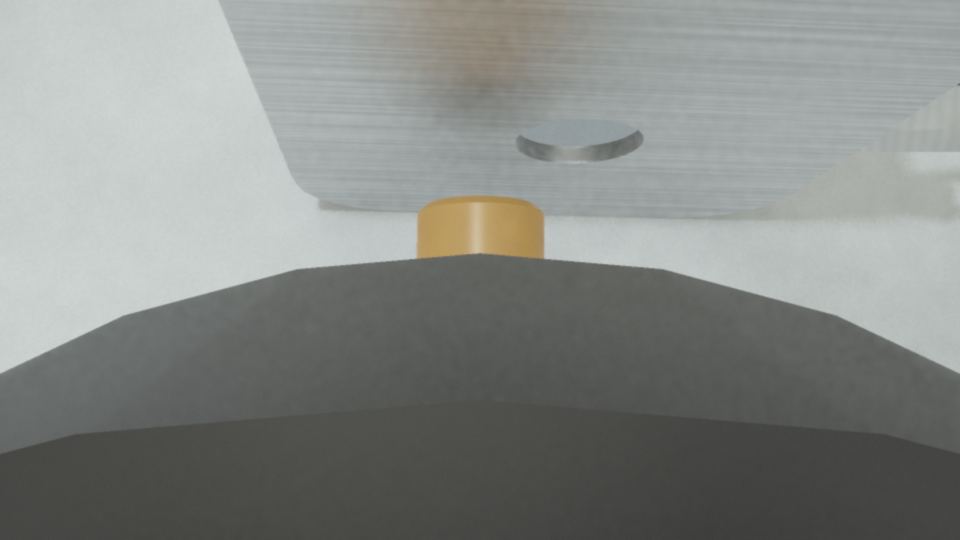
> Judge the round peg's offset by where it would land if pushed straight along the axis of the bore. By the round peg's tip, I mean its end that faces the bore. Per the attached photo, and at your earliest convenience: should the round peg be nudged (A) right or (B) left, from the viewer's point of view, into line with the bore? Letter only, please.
A
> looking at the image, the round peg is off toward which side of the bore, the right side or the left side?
the left side
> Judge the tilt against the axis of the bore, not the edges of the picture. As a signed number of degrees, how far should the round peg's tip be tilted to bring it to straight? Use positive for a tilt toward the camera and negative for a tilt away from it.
-4°
